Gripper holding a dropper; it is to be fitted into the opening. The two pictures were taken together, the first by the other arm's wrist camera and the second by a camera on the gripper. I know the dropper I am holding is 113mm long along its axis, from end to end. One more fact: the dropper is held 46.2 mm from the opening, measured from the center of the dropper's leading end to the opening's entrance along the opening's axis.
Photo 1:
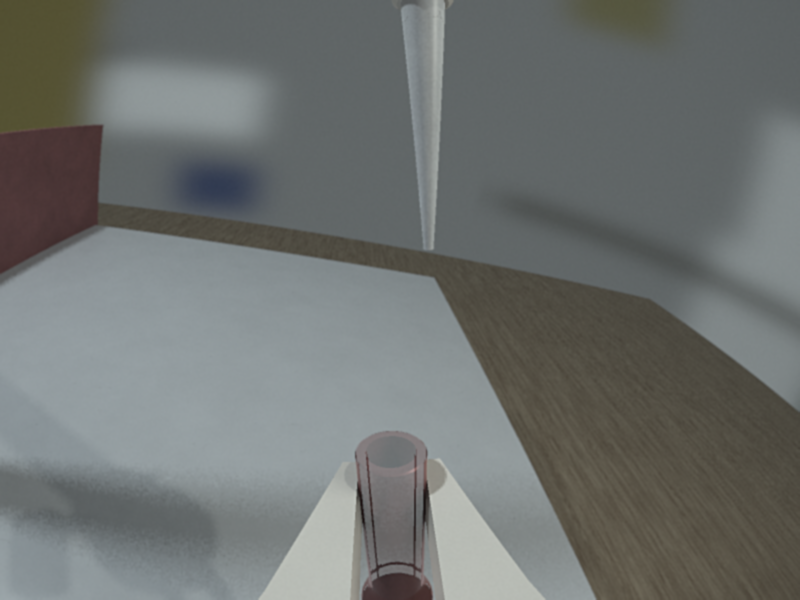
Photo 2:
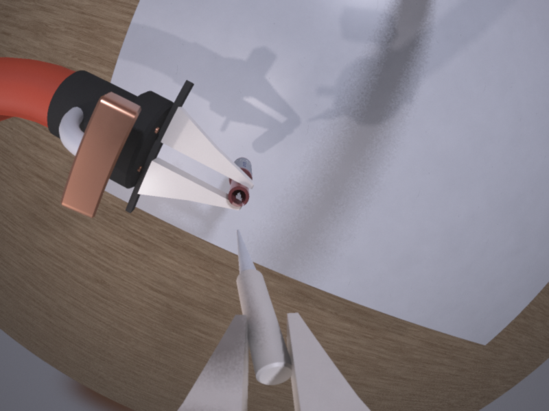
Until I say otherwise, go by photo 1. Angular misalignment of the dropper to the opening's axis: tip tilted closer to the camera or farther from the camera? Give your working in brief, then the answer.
If it were straight, the dropper would be seen about 78° from end-on
It's seen about 86° from end-on
Its back end leans 86 - 78 = 8° farther from the camera, so its tip points closer to the camera
So: Closer

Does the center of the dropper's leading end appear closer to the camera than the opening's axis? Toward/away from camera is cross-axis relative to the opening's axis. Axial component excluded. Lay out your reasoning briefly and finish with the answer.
Photo 1: tip at [428, 249], opening at [391, 451]
Photo 2: tip at [238, 230], opening at [238, 196]
Let g be the gap along the axis, d the offset away from photo 1's camera, and s the offset to the right in photo 1
s ≈ 8.6 mm
In photo 1 it looks 39.1 mm out along the axis: 0.77 g + 0.64 d - 0.04 s = 39.1
In photo 2 it looks 2.0 mm across the axis (right is positive): 0.9 d - 0.43 s = 2.0
Solving: g = 46.0 mm, d = 6.3 mm
So: No

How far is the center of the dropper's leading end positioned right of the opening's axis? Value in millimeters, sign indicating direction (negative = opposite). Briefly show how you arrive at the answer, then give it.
Tip at [428, 249], opening at [391, 451]
Gap along the axis ≈ 46.2 mm
Pushed straight in, it lands at [426, 435]
Its miss has a component of 35.7 px right
Scale that way ≈ 4.16 px/mm
Offset = 35.7 / 4.16 = 8.6 mm
So: 8.6
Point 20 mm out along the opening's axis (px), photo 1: [388, 378]
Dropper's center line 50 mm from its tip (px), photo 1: [423, 20]
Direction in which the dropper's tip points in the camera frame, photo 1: [0.02, 0.98, 0.18]
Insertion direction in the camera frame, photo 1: [0.02, 0.94, 0.33]
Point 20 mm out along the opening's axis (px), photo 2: [237, 204]
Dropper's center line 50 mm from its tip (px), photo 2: [248, 274]
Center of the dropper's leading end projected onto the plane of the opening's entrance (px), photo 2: [239, 209]

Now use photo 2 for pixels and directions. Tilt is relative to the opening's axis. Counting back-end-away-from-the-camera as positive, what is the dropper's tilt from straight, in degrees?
4 degrees

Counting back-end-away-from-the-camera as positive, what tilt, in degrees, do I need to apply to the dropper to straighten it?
-4 degrees

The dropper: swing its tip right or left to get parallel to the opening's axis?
Right

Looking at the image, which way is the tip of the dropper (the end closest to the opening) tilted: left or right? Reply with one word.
left

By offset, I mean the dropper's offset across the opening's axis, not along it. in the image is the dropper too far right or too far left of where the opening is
too far right

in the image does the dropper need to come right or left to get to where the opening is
left
